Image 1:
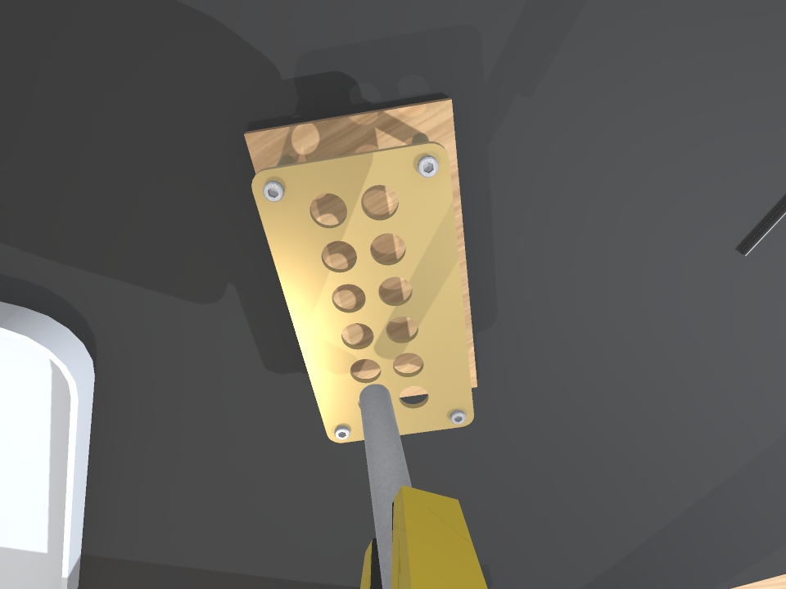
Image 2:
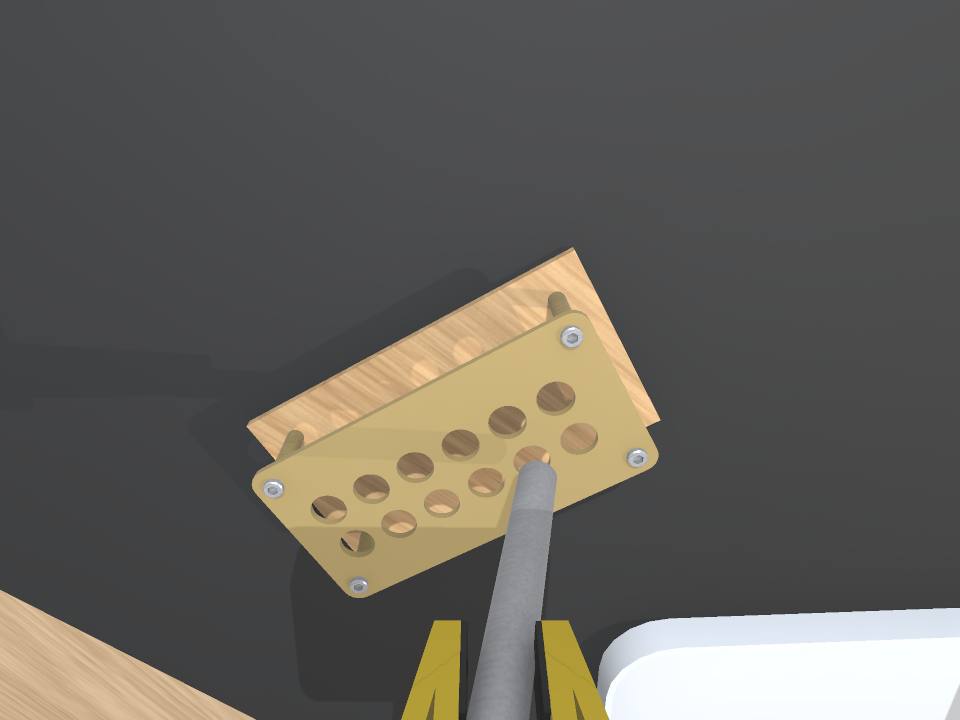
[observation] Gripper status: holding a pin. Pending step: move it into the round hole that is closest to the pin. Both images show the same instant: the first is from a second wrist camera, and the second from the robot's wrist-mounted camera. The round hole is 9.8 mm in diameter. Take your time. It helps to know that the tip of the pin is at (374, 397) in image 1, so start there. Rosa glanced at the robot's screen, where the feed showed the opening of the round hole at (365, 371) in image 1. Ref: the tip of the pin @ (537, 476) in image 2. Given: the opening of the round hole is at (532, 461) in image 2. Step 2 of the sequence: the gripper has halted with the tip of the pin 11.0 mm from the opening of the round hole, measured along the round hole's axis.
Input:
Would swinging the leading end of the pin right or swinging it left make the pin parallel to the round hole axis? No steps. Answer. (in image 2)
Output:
Left
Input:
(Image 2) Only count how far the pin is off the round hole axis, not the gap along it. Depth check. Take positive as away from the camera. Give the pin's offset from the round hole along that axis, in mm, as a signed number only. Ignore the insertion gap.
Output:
-3.0
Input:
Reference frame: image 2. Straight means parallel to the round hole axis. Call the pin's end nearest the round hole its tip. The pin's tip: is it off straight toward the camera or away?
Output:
Away, by 4°.
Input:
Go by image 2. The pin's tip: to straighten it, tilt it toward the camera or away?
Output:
Toward, by 4°.
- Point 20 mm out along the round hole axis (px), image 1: (364, 416)
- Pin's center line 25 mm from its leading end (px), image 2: (526, 546)
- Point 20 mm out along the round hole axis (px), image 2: (541, 511)
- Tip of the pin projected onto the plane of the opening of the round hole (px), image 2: (532, 451)
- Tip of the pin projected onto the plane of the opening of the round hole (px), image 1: (374, 373)
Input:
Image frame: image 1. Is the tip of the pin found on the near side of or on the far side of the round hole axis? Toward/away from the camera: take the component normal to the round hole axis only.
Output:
Far side
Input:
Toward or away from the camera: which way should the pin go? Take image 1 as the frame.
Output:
Toward the camera
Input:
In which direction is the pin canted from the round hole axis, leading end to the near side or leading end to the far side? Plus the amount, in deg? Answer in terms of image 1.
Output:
11° to the far side
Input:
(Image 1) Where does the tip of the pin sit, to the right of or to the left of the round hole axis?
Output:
Right
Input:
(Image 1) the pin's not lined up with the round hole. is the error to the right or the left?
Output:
to the right
